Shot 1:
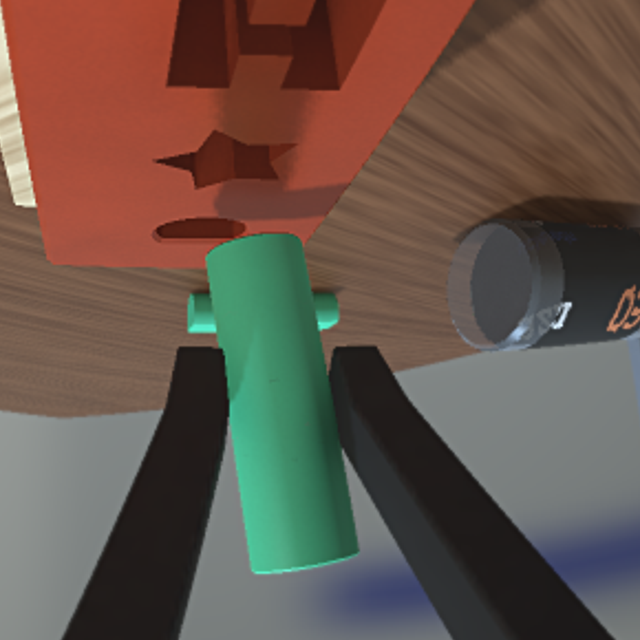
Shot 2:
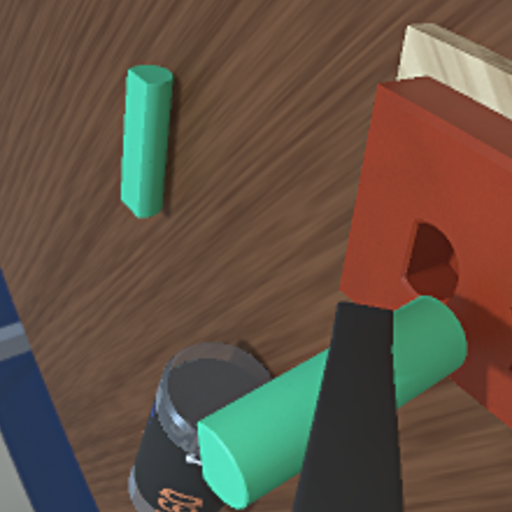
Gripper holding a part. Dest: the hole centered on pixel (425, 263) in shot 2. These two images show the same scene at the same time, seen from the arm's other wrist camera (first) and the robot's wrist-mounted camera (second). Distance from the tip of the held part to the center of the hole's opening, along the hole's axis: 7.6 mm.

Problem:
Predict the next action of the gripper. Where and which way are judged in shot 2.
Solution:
Swing the part's tail end 5.2° toward the top of the picture and 3.5° to the near side, pivoting on its tip. Roll it 3.1° clockwise, as seen from its tail end. Shift the part 15.3 mm toward the top of the picture and 2.4 mm to the far side. Then push it straight in.
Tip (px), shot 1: [253, 249]
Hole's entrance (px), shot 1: [201, 234]
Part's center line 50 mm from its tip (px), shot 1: [297, 510]
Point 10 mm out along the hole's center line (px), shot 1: [202, 280]
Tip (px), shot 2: [436, 333]
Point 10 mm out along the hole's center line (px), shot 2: [394, 275]
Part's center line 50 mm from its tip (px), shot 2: [257, 441]
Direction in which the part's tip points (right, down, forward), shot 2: [0.75, -0.39, 0.53]
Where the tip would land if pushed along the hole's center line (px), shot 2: [458, 322]
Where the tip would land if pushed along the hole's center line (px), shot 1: [251, 212]
